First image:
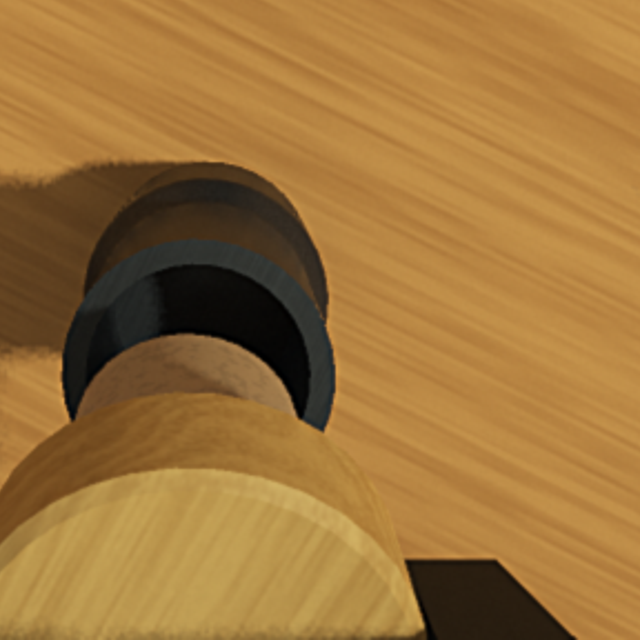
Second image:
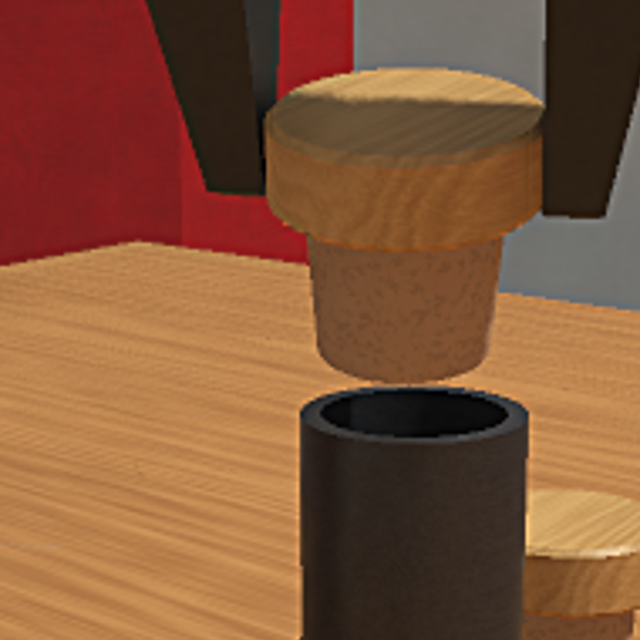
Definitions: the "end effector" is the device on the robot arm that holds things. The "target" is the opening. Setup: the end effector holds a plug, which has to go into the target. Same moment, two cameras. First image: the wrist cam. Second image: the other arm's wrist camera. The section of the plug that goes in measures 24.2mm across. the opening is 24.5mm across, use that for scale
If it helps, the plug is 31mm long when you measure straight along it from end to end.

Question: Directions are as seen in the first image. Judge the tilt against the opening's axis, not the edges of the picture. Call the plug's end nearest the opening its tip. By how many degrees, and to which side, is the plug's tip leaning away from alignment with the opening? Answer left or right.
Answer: 4 degrees, left
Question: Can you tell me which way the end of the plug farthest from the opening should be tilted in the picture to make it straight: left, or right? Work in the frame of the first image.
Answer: Left
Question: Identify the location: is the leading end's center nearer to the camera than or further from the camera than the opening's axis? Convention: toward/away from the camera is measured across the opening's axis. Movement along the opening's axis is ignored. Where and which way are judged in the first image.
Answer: further
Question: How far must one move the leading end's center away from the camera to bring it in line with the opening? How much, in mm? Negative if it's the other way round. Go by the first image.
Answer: -3
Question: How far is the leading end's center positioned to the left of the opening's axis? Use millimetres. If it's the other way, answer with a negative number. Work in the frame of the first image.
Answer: 0
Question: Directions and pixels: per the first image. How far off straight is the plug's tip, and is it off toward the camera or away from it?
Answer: 13°, toward the camera
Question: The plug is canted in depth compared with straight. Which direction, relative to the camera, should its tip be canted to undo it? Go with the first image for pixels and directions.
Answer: Away from the camera
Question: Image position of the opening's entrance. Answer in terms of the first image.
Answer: [197, 375]
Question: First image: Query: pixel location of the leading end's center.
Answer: [186, 435]
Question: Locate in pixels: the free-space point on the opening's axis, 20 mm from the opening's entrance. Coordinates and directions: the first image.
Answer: [190, 441]
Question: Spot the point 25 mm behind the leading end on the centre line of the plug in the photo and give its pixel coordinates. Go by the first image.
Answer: [188, 622]
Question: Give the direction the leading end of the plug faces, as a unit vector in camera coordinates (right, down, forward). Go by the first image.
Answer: [0.01, -0.26, 0.97]
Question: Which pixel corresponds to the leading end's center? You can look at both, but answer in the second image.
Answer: [403, 344]
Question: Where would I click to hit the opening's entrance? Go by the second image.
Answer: [413, 412]
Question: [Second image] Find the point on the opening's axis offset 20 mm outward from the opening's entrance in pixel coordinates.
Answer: [415, 261]
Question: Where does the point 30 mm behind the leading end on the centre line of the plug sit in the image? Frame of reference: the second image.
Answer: [405, 119]
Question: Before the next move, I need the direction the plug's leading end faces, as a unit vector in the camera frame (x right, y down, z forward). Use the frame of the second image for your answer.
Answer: [0.04, 0.87, 0.49]
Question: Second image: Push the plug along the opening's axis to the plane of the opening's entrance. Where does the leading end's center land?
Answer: [402, 418]
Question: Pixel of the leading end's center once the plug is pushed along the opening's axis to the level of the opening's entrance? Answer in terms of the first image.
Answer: [189, 404]
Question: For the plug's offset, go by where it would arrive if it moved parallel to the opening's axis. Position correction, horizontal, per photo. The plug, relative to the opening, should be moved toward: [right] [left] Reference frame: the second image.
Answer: Right
